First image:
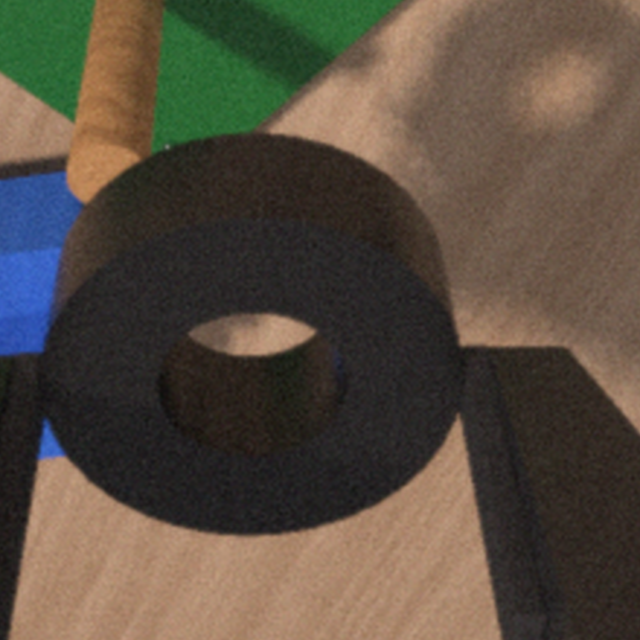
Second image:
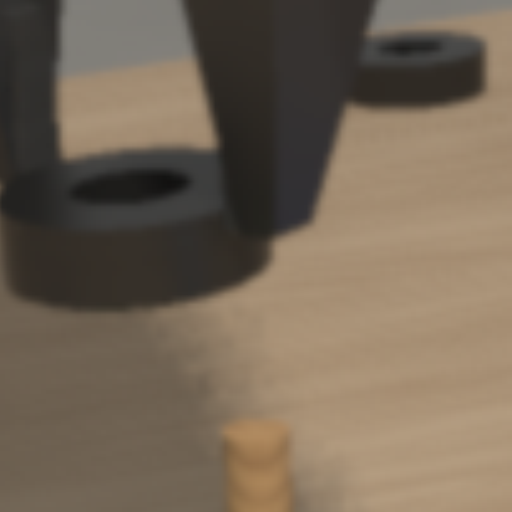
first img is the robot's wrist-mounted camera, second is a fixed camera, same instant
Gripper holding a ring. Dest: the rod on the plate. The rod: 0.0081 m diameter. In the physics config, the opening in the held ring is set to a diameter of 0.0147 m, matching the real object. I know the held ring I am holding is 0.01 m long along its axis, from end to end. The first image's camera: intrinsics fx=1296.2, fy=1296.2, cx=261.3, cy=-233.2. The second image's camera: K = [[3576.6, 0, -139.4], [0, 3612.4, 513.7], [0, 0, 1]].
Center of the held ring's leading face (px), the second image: (137, 267)
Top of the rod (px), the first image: (107, 177)
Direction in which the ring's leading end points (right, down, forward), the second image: [0.11, 0.93, 0.36]
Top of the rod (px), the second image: (256, 429)
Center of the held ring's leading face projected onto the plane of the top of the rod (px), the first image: (249, 138)
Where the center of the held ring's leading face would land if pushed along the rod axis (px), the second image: (145, 417)
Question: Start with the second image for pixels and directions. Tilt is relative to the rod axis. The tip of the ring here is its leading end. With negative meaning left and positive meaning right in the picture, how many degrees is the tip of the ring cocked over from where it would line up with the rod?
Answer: 2°
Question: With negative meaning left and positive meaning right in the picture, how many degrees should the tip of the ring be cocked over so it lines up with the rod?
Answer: -2°
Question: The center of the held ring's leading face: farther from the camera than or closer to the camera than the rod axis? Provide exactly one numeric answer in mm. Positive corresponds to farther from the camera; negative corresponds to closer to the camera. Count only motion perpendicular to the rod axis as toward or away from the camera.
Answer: 6.8
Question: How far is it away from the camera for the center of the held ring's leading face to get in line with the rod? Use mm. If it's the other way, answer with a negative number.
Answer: -6.8
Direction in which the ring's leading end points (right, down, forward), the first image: [-0.02, -0.38, 0.93]
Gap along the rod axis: 18.8 mm
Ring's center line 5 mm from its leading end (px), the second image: (133, 227)
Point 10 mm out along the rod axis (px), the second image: (252, 349)
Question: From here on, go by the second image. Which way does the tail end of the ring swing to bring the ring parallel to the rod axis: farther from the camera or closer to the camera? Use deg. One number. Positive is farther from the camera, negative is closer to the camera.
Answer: 2
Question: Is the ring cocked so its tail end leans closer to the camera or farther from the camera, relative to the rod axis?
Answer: Closer
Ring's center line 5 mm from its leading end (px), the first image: (251, 336)
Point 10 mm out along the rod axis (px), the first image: (97, 253)
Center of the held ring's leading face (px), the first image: (251, 289)
